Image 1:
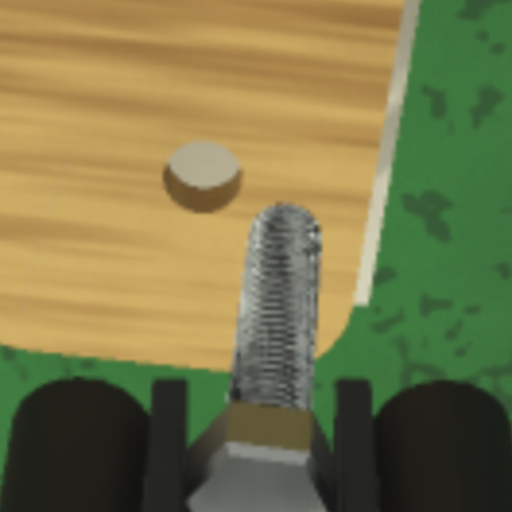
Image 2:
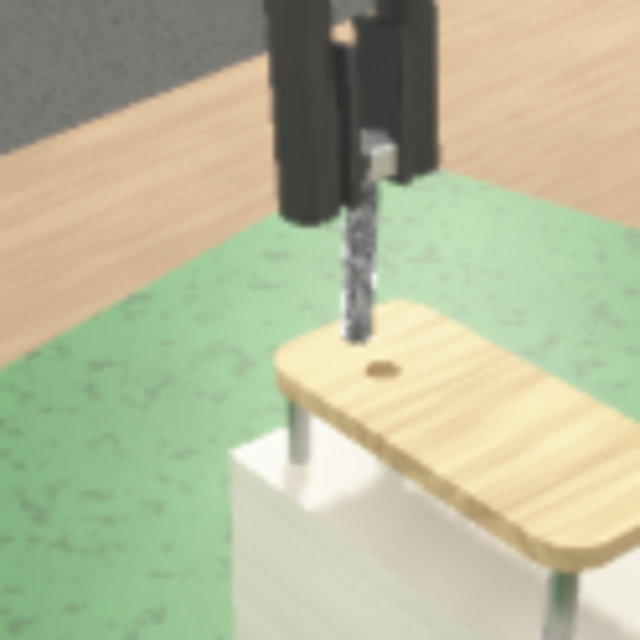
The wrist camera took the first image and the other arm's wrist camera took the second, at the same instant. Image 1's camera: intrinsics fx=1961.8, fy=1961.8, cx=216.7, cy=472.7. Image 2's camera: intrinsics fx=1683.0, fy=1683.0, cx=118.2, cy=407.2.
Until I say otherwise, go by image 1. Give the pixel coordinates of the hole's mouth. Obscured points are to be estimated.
[202, 177]

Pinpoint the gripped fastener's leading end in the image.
[285, 234]

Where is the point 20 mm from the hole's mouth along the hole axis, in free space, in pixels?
[194, 292]

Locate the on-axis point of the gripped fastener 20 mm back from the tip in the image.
[272, 368]

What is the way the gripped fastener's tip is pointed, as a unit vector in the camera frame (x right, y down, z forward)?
[0.07, -0.58, 0.81]

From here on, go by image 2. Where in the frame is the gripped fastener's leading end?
[356, 338]

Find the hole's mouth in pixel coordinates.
[382, 370]

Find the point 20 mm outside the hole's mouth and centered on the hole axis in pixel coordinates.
[386, 273]

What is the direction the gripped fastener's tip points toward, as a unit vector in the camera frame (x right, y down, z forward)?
[0.04, 0.86, 0.50]

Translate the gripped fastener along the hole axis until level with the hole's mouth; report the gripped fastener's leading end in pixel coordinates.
[355, 384]

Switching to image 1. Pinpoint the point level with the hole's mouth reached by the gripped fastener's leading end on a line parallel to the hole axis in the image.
[285, 181]

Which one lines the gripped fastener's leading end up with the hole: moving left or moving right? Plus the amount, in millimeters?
6.9 mm left

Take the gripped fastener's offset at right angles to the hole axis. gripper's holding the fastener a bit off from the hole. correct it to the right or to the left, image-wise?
to the left

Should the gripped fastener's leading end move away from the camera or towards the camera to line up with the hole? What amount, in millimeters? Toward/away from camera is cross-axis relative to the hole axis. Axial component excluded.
0.2 mm towards

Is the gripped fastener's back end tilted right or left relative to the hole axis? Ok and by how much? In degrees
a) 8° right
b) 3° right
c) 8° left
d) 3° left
d

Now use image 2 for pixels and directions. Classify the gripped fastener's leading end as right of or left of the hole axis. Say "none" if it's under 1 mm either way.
Left

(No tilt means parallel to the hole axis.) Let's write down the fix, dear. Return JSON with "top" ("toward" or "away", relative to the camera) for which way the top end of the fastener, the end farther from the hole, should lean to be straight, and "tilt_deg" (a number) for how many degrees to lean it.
{"top": "toward", "tilt_deg": 3}

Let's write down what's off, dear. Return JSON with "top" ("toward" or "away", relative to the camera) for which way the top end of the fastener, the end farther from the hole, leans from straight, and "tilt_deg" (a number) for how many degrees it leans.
{"top": "away", "tilt_deg": 3}
